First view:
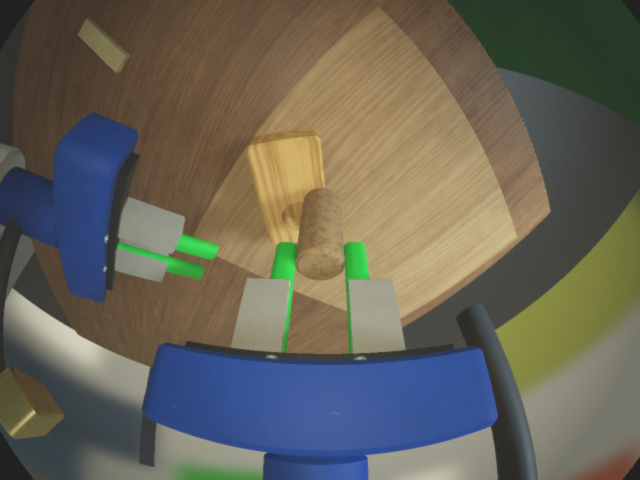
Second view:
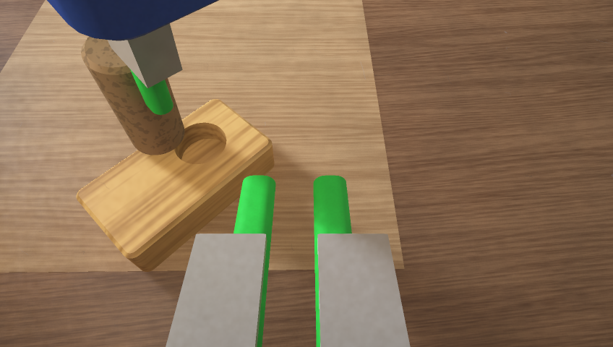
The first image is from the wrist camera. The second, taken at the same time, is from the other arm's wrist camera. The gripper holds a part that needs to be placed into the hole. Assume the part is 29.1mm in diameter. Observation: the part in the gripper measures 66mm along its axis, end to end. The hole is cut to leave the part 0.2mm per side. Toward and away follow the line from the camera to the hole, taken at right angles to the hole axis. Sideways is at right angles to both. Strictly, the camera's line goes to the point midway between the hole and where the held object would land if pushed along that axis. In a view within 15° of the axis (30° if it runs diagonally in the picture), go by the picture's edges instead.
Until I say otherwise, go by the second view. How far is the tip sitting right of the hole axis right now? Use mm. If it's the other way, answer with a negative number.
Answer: -19

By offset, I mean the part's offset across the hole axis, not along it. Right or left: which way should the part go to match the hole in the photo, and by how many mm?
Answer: Right, 19 mm

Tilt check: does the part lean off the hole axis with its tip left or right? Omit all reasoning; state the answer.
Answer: left

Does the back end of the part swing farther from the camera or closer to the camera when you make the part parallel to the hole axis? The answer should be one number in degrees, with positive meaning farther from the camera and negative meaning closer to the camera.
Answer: 6

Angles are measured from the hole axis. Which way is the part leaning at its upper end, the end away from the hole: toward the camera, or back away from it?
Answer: Toward the camera

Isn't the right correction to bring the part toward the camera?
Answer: Yes

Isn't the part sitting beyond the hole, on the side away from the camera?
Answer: Yes

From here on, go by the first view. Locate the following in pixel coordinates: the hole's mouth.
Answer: (299, 216)

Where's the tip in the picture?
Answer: (322, 202)

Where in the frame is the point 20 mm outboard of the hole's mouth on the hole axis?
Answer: (300, 232)

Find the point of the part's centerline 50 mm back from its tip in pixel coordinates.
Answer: (320, 247)

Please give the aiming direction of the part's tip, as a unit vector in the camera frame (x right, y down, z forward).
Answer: [0.00, -0.69, 0.72]

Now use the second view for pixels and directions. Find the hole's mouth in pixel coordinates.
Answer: (200, 142)

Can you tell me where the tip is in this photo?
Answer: (158, 135)

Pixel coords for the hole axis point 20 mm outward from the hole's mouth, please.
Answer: (191, 119)

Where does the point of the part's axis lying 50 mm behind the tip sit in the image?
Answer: (130, 72)

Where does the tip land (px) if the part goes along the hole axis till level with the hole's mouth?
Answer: (160, 137)

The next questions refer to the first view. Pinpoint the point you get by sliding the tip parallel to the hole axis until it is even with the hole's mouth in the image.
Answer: (321, 200)

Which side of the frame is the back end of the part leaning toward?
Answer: Left

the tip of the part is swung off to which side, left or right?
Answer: right
